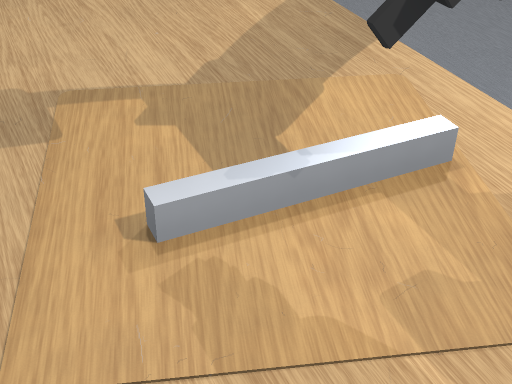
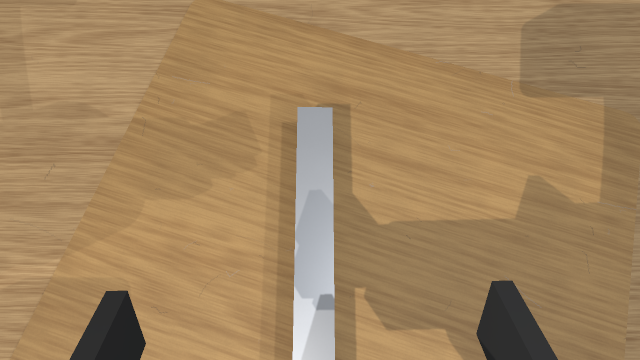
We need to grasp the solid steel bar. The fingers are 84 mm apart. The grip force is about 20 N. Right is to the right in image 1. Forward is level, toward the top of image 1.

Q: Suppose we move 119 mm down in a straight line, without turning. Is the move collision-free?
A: No.
